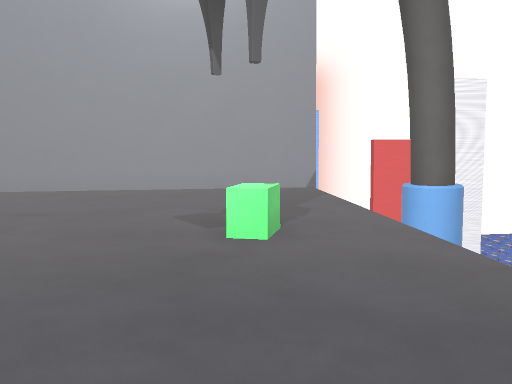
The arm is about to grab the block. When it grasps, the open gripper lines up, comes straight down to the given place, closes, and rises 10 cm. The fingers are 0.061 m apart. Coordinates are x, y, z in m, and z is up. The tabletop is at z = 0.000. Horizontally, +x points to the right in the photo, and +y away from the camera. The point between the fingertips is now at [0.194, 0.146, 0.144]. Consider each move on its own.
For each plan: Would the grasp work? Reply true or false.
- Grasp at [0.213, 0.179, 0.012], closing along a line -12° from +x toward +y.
true
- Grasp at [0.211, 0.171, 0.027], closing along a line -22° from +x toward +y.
true
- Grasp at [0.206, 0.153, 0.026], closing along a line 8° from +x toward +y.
true
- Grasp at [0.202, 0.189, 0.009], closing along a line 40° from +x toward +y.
false
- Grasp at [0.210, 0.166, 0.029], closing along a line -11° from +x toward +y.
true
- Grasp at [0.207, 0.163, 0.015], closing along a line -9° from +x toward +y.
true
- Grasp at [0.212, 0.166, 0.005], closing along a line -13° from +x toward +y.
true
